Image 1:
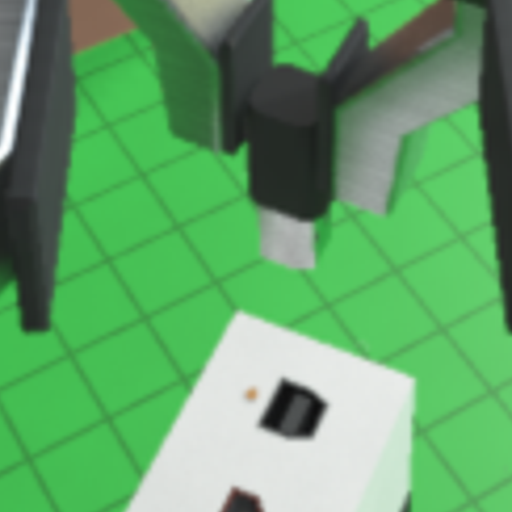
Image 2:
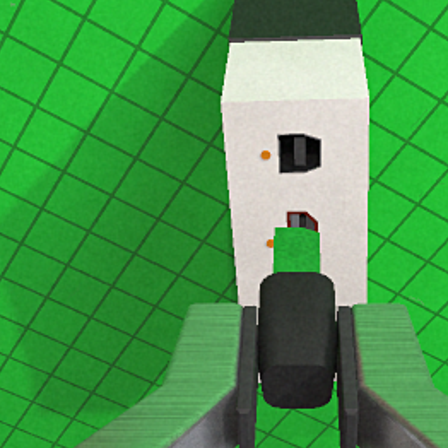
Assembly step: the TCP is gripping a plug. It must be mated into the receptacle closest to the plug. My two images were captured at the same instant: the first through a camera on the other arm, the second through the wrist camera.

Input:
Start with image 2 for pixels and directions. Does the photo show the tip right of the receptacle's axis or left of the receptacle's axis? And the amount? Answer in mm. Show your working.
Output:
Tip at (296, 245), receptacle at (299, 153)
Gap along the axis ≈ 33.3 mm
Pushed straight in, it lands at (296, 142)
Its miss has a component of 2.9 px left
Scale that way ≈ 5.06 px/mm
Offset = 2.9 / 5.06 = 0.6 mm
So: 0.6 mm left

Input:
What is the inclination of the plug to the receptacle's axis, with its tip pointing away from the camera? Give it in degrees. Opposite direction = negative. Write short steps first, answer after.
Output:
If it were straight, the plug would be seen about 37° from end-on
It's seen about 40° from end-on
Its back end leans 40 - 37 = 3° away from the camera, so its tip points towards the camera
So: -3

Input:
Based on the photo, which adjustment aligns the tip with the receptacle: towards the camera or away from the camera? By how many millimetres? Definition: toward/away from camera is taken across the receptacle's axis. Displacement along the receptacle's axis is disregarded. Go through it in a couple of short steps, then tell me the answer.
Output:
Image 2: tip at (296, 245), receptacle at (299, 153)
Image 1: tip at (298, 243), receptacle at (295, 411)
Let g be the gap along the axis, d the offset away from image 2's camera, and s the offset to the right in image 2
s ≈ -0.6 mm
In image 2 it looks 15.0 mm out along the axis: 0.52 g + 0.86 d = 15.0
In image 1 it looks 20.9 mm out along the axis: 0.56 g - 0.74 d - 0.36 s = 20.9
Solving: g = 33.3 mm, d = -2.7 mm
So: 2.7 mm away

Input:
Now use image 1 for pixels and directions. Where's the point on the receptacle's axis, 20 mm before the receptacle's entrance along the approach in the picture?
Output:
(294, 323)

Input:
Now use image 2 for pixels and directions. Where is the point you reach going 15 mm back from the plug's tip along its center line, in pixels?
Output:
(297, 309)

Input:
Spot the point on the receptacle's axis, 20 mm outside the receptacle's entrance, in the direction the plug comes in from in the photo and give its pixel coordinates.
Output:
(300, 211)

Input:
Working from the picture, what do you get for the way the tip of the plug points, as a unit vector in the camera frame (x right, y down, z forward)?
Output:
[0.01, -0.57, 0.82]

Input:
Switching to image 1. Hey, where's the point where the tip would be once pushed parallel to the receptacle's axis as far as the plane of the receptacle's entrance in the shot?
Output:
(299, 395)

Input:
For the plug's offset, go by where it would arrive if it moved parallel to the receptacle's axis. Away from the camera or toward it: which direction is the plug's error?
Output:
Away from the camera.

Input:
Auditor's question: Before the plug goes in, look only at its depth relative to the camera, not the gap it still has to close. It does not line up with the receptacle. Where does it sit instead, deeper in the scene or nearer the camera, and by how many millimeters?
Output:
Deeper in the scene, 2.6 mm
